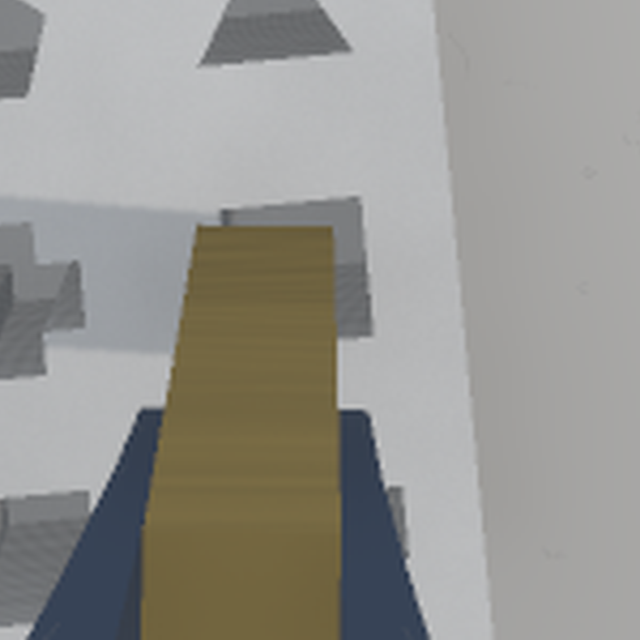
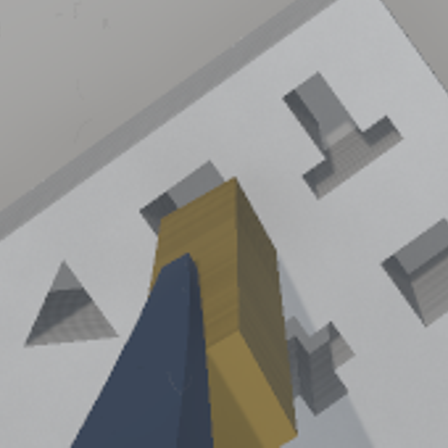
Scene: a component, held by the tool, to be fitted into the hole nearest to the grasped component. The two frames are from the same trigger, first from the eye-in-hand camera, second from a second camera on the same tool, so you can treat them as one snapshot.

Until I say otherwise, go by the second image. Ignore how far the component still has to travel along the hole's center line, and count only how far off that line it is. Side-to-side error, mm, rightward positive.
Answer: 4.6 mm
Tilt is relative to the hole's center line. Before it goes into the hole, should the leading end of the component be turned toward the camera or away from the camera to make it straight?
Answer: toward
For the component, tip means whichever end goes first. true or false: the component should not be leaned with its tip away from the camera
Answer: true
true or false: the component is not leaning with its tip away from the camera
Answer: false
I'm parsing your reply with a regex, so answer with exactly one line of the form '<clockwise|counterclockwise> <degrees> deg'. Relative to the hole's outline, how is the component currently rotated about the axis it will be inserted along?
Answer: clockwise 7 deg
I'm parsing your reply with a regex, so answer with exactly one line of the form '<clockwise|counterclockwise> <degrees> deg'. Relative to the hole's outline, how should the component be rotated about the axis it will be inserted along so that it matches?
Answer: counterclockwise 7 deg
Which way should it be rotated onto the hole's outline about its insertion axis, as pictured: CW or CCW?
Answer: CCW
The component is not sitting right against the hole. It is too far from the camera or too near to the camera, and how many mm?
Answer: Too far from the camera, by 2.3 mm.
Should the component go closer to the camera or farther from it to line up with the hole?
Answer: Closer
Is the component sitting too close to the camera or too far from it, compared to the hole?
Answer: Too far
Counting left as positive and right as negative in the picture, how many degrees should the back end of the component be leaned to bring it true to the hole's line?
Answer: 2°
